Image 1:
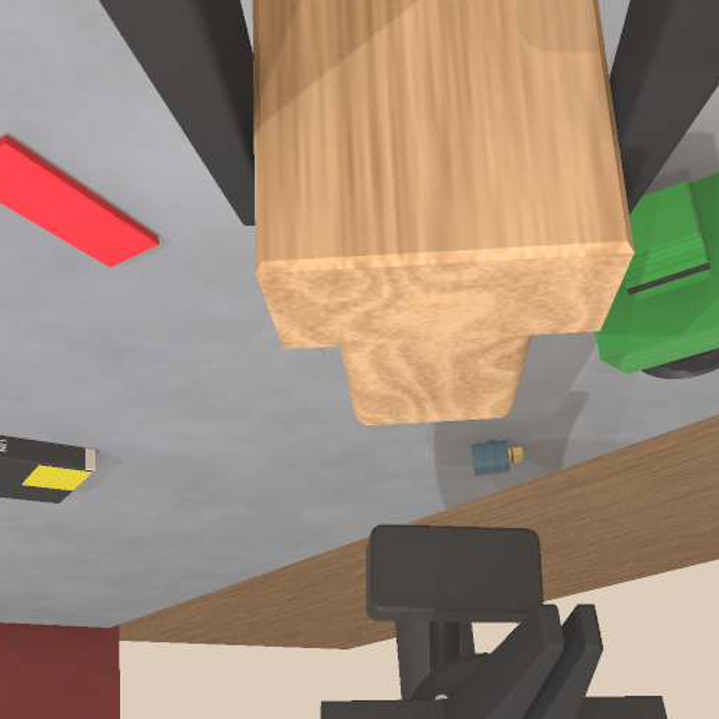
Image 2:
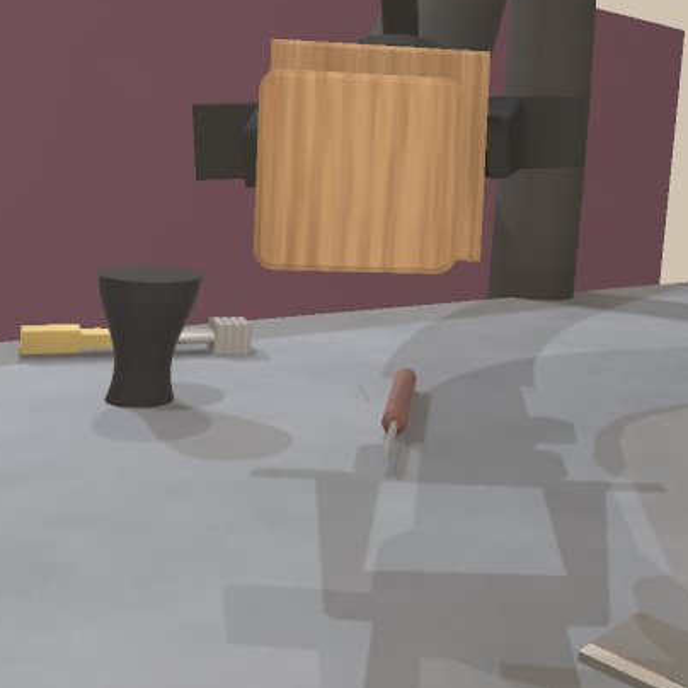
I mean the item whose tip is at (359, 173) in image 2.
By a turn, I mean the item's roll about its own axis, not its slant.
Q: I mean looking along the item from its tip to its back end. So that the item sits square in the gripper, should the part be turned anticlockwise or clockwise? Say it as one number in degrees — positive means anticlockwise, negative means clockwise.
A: 4
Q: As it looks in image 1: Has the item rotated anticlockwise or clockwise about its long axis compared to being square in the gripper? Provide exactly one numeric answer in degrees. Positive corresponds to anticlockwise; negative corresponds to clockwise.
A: 4
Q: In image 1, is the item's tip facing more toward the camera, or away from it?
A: Away
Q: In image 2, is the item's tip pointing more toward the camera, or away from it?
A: Toward
